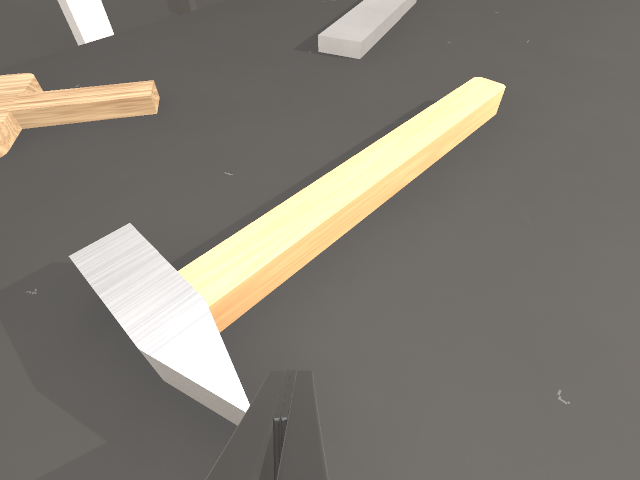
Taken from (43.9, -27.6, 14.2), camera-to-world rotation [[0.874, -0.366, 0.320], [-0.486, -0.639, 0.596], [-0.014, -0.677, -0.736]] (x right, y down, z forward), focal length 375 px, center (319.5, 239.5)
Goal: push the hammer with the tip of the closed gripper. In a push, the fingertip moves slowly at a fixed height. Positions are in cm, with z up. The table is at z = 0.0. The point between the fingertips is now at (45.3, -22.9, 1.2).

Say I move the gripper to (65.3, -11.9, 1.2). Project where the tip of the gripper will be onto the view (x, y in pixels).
(483, 106)

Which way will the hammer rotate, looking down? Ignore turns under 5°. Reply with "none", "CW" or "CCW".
none
